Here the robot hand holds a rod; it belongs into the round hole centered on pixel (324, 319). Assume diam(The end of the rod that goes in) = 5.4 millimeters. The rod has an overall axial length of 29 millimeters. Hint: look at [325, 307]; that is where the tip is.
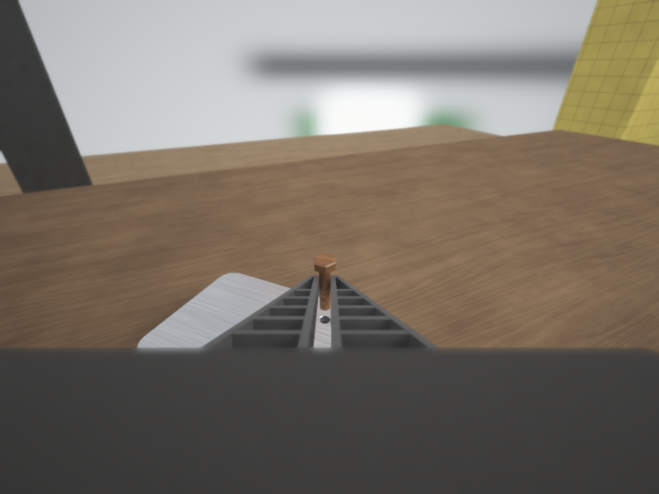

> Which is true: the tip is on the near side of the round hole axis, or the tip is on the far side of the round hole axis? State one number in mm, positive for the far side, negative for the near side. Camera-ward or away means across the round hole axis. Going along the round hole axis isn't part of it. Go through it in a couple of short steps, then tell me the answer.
Tip at [325, 307], round hole at [324, 319]
Gap along the axis ≈ 15.9 mm
Pushed straight in, it lands at [325, 330]
Its miss has a component of 11.4 px to the near side
Scale that way ≈ 1.35 px/mm
Offset = 11.4 / 1.35 = 8.4 mm
Final answer: -8.4
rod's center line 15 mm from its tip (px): [324, 284]
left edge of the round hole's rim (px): [319, 319]
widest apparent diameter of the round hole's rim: 11 px
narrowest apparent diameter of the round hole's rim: 8 px
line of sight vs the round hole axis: 46°
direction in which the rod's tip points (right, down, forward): [0.00, 0.84, 0.54]
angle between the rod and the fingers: 67°
